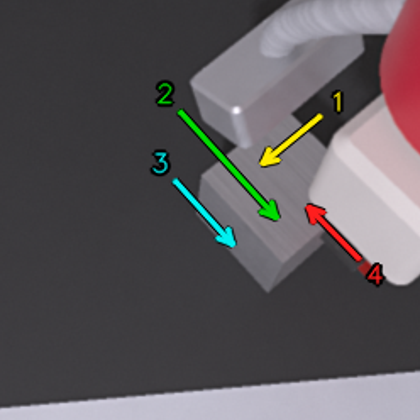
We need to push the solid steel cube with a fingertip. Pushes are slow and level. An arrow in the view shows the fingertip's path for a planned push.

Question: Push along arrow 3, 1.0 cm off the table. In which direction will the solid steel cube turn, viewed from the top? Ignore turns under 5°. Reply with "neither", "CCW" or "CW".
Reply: CCW
